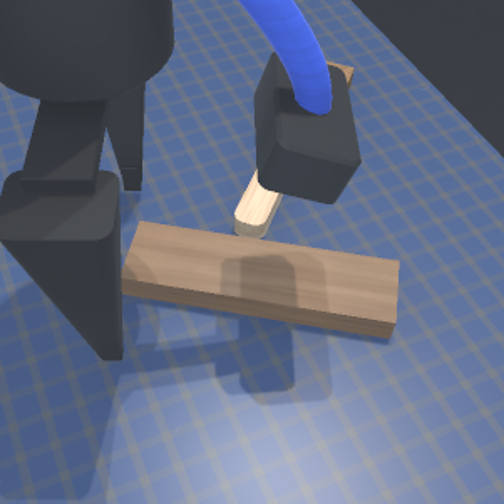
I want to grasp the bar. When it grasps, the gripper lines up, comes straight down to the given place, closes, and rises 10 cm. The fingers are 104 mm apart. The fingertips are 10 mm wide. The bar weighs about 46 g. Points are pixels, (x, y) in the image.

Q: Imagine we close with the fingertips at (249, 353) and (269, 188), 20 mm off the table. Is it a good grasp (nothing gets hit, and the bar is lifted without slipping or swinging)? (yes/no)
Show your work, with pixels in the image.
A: Way in: clear.
Between the pads: nothing. They close 6 mm short of it.
Answer: no
